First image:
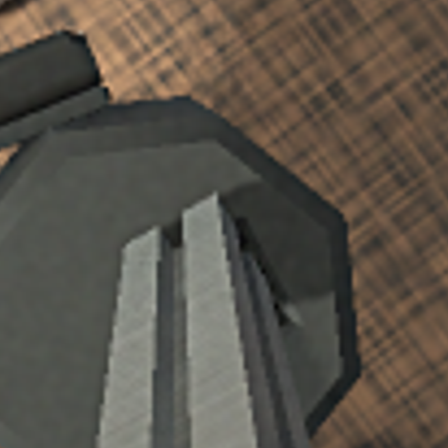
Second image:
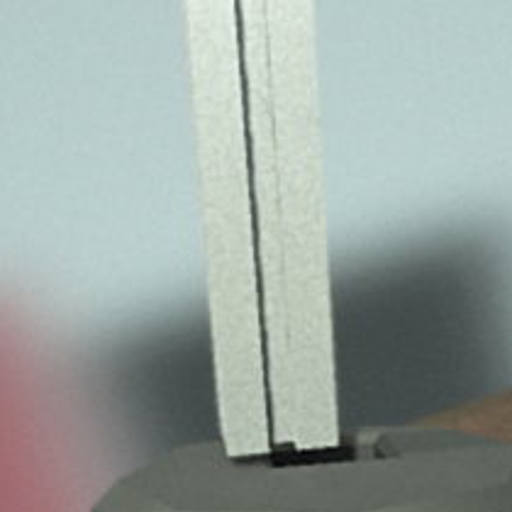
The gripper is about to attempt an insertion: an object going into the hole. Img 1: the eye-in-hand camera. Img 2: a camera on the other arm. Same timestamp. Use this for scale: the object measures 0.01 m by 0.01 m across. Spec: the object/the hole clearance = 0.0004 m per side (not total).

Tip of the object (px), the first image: (196, 263)
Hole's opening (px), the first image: (218, 302)
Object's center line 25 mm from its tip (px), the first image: (200, 314)
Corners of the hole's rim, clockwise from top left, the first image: (142, 281), (240, 227), (292, 322), (196, 376)
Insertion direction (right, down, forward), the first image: [-0.11, -0.15, 0.98]
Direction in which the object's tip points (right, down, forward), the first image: [-0.03, -0.18, 0.98]
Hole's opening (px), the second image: (327, 449)
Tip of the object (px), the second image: (277, 435)
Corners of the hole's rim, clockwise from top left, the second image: (266, 443), (373, 434), (393, 456), (275, 466)
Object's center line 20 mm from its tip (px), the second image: (261, 218)
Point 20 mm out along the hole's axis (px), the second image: (313, 234)
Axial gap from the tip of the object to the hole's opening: 1.7 mm
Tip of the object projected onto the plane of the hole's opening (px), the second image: (278, 453)
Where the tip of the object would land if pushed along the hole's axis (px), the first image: (195, 261)

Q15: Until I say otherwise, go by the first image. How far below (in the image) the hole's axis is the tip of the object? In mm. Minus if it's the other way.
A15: -4.0

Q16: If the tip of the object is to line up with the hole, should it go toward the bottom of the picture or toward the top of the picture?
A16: Down

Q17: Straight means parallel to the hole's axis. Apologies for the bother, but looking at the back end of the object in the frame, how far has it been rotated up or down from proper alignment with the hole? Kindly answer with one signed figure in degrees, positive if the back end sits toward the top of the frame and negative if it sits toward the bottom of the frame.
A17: -1.9°

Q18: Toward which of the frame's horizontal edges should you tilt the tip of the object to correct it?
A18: Toward the bottom edge

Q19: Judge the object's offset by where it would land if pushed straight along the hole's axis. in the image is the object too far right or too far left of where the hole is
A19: too far left

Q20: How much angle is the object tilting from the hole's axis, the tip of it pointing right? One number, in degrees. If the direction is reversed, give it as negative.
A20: +4.7

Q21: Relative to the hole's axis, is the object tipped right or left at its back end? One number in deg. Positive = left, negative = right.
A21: +4.7
